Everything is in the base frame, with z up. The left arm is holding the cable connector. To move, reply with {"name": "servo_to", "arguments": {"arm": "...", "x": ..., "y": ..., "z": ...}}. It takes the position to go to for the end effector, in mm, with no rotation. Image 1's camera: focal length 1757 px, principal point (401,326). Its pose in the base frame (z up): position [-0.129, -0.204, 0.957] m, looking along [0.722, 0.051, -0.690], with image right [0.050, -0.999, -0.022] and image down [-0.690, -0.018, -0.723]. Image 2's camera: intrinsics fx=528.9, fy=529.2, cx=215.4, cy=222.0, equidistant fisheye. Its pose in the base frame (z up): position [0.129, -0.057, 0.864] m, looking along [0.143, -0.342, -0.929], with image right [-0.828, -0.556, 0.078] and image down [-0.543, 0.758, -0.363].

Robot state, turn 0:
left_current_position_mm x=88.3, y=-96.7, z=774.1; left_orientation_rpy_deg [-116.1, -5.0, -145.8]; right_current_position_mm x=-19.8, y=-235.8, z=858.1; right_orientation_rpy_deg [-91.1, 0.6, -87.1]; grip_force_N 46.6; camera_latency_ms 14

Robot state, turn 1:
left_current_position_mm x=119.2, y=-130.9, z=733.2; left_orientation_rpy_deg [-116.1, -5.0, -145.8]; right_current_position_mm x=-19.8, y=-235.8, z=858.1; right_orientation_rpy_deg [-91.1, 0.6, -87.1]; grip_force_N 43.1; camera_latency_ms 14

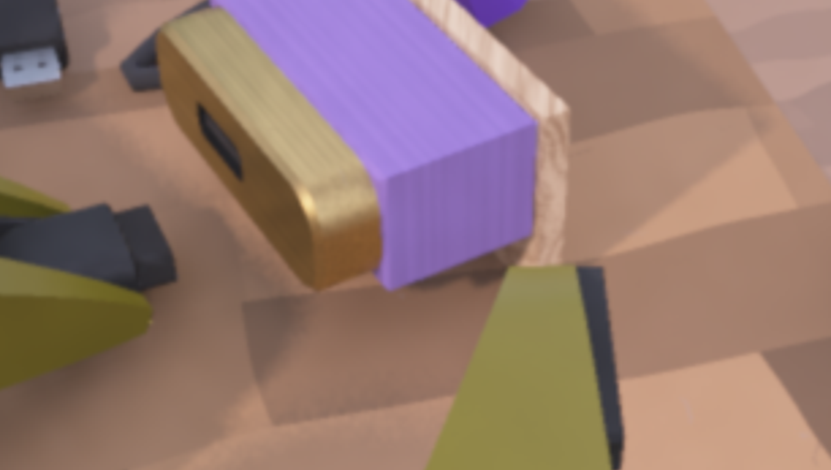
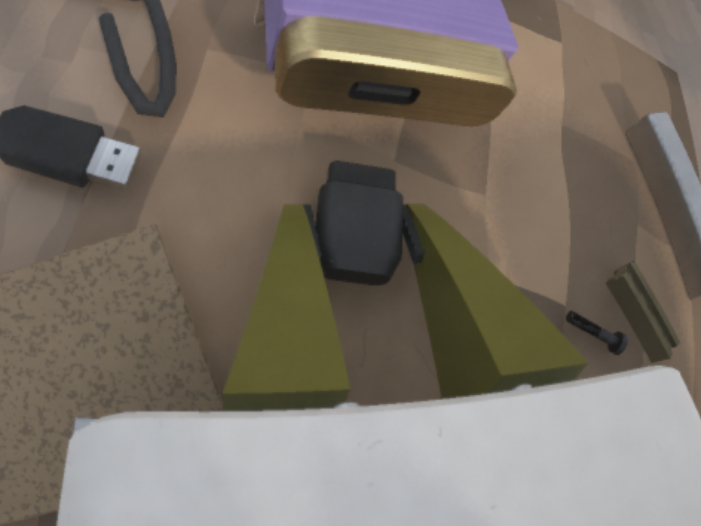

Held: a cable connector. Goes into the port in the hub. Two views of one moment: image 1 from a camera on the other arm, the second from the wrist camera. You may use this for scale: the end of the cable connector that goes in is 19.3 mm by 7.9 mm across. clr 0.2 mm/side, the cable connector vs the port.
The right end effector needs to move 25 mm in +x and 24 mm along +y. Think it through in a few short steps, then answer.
Now at x=-19.8, y=-235.8, z=858.1
Move by x=25.0, y=24.0, z=0.0
x: -19.8 + 25.0 = 5.2
y: -235.8 + 24.0 = -211.8
z: 858.1 + 0.0 = 858.1
=> {"name": "servo_to", "arguments": {"arm": "right", "x": 5.2, "y": -211.8, "z": 858.1}}
